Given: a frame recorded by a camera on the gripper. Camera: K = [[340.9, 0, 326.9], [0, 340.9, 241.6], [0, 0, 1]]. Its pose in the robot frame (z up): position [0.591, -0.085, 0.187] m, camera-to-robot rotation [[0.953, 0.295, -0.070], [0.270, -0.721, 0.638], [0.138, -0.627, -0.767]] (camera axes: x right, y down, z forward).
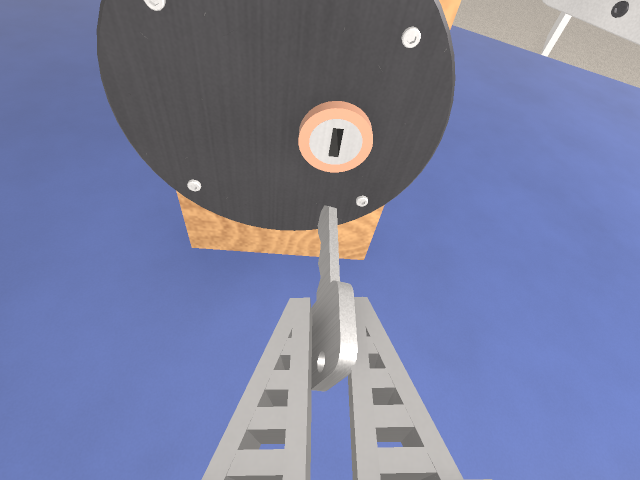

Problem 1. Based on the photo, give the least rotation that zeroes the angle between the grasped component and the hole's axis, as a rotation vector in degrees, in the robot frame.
[0, 0, 0]

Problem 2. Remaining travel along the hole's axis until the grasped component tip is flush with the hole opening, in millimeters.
13.3 mm

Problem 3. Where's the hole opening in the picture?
(335, 143)

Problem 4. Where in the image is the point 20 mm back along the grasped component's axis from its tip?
(327, 270)

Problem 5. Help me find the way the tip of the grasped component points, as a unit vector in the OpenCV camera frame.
[-0.01, -0.78, 0.63]

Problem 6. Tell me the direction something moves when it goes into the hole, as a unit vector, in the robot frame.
[-0.28, 0.96, 0.00]

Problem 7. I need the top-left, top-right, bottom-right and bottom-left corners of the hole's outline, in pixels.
(333, 127), (343, 129), (338, 157), (328, 156)

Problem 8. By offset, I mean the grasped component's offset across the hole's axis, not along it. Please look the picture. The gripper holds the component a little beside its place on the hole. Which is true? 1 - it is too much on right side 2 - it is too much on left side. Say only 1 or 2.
2

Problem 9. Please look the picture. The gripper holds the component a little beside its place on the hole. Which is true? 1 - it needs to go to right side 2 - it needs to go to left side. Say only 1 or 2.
1

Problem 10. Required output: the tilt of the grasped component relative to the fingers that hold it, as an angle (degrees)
0

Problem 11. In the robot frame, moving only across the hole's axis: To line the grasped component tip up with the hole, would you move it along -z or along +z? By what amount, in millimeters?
12.2 mm +z

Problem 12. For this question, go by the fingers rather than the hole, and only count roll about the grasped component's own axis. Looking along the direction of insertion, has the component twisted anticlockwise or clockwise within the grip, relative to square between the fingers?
clockwise

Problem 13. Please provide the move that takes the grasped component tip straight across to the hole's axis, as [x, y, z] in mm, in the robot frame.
[1.0, 0.3, 12.2]

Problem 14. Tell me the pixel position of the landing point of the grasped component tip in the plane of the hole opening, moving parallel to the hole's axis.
(326, 177)

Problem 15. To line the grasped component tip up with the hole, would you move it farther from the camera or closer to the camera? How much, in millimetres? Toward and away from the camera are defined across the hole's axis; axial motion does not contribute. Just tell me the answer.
11.8 mm closer

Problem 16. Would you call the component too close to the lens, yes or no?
No

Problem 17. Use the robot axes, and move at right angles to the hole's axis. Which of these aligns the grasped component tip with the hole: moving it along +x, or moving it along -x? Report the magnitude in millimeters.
1.0 mm +x

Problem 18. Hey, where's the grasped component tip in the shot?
(326, 209)

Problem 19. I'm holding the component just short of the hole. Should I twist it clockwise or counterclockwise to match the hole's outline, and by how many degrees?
Counterclockwise, 15 degrees.

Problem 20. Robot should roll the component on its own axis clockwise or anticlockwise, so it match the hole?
anticlockwise

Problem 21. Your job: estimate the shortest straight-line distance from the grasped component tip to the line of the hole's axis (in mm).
12.2
